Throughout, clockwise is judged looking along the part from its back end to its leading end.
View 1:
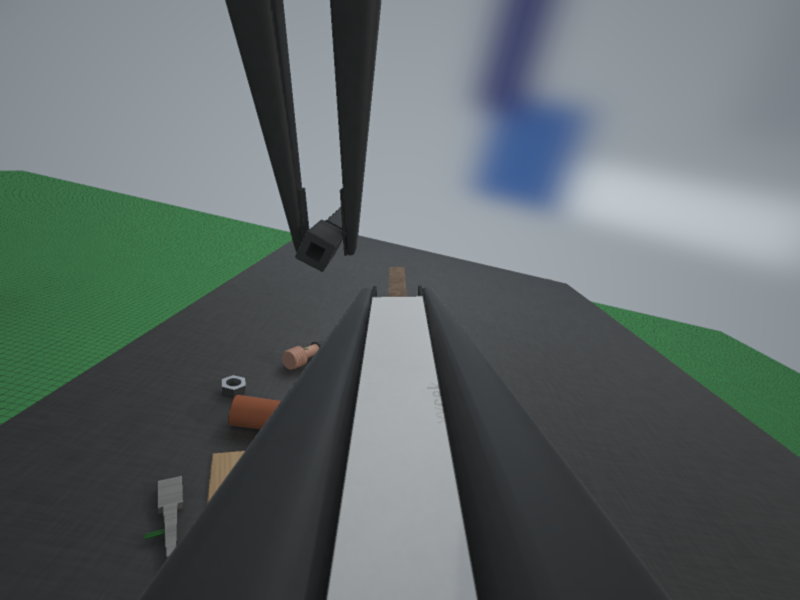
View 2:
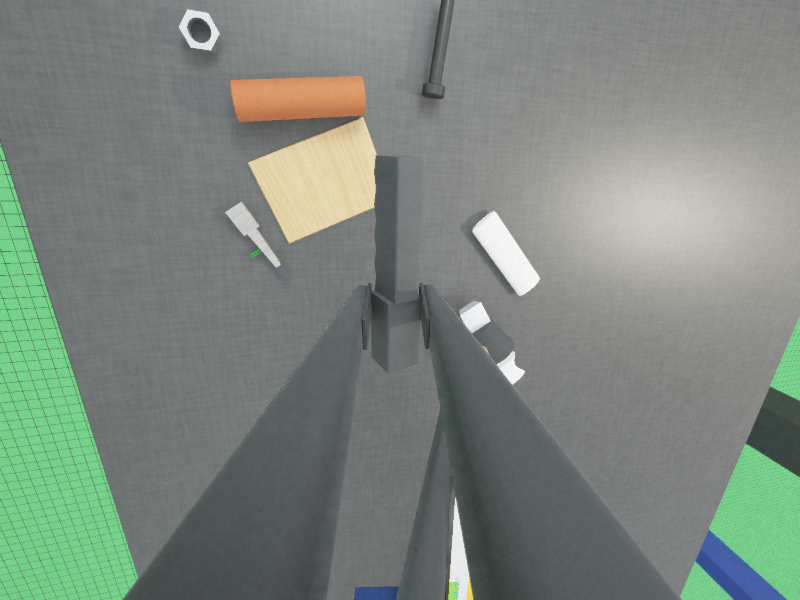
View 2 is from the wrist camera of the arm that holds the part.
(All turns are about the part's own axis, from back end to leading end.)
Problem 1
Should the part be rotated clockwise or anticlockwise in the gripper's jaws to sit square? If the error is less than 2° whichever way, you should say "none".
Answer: clockwise
